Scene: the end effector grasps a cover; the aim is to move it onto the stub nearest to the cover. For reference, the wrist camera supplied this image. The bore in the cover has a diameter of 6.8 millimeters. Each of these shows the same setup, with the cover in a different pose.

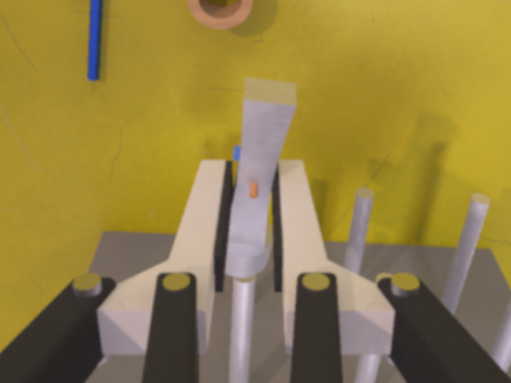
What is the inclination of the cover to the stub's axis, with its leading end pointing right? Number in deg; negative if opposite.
-4.6
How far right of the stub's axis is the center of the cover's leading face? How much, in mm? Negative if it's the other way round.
-1.5

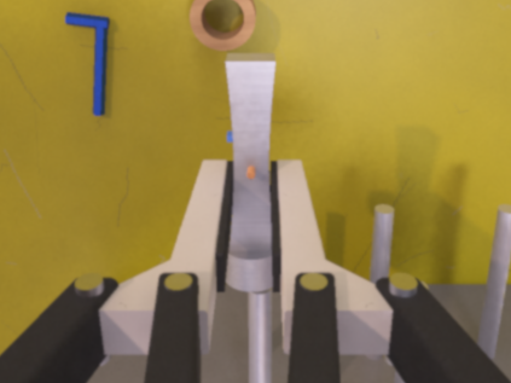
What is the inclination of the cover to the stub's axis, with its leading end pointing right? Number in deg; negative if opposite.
0.0
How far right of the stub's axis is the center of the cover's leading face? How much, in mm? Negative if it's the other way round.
-2.0

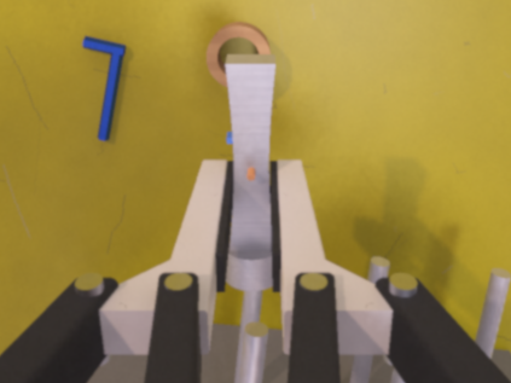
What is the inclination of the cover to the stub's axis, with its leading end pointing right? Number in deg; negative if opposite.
+5.6
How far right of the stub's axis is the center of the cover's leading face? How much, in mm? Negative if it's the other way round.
-2.8

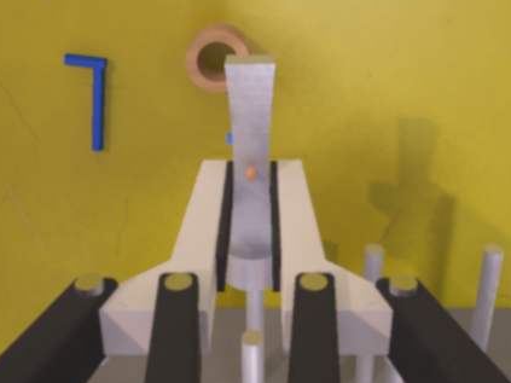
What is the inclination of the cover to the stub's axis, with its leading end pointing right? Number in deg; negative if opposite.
+0.2
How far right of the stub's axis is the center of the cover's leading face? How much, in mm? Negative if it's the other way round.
+0.2
